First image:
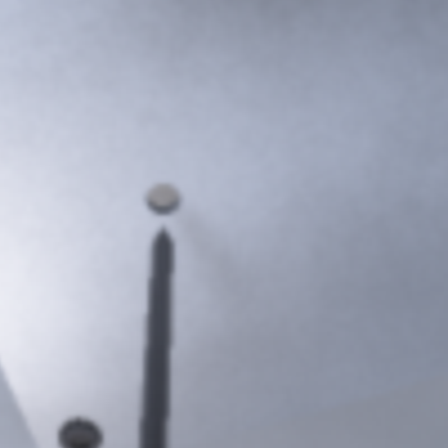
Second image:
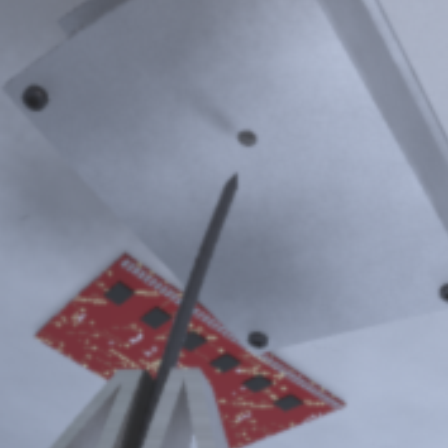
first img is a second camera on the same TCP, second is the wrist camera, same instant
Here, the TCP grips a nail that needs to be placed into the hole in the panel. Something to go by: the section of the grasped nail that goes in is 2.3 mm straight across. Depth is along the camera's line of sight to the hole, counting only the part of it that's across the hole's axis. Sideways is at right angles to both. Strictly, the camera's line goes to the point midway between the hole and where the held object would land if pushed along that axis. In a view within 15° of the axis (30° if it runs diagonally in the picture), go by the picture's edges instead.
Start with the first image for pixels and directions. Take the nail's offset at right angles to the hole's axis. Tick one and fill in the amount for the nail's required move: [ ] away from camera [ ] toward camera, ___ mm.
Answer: Away from camera, 1.0 mm
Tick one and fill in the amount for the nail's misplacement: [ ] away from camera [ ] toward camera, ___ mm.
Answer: Toward camera, 1.0 mm
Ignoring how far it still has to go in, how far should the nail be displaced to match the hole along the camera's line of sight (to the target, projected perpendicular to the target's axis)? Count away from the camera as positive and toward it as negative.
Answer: +1.0 mm
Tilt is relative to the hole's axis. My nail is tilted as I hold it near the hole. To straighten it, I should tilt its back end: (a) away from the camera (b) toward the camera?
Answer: b
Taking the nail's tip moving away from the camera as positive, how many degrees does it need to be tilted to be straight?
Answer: 3°
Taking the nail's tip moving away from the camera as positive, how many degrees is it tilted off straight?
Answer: -3°
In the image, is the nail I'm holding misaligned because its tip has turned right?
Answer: Yes
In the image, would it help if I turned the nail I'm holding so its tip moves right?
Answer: No
